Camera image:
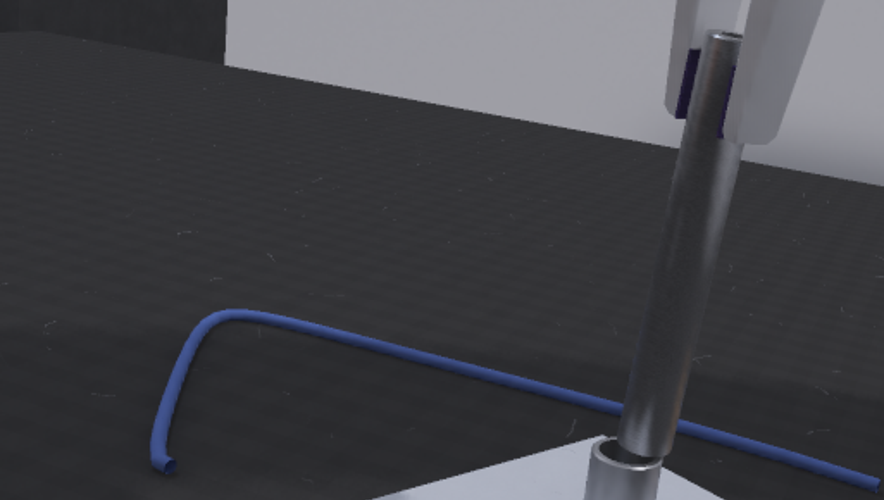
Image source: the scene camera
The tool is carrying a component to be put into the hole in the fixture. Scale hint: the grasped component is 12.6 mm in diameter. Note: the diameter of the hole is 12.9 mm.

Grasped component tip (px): (644, 442)
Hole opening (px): (627, 451)
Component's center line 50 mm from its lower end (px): (691, 234)
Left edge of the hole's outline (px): (598, 446)
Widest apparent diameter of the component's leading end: 56 px
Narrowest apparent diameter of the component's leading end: 26 px
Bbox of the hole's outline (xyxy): [599, 439, 655, 464]
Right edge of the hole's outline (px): (655, 456)
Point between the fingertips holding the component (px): (716, 128)
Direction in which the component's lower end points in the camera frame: [-0.16, 0.92, 0.36]
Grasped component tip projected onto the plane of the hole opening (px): (642, 450)
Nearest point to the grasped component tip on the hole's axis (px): (628, 444)
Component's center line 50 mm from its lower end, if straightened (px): (679, 228)
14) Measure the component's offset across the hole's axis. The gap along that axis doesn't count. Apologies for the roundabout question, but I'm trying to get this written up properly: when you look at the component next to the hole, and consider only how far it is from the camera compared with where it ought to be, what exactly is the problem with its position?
It's too far from the camera
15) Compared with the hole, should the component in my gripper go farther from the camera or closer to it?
It should go closer to the camera.
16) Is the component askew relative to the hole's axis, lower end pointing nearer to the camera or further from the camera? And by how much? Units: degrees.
Further, 4°
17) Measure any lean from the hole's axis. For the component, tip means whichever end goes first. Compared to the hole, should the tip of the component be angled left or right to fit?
Right.
